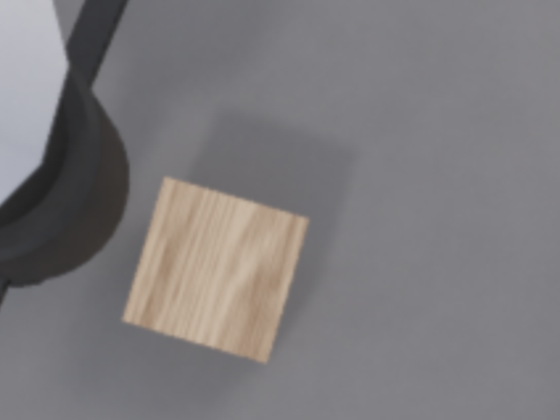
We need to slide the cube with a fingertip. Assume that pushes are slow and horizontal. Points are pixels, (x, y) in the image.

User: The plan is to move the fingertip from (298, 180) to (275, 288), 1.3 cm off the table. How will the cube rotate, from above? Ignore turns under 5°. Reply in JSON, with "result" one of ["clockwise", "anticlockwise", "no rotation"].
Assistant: {"result": "clockwise"}
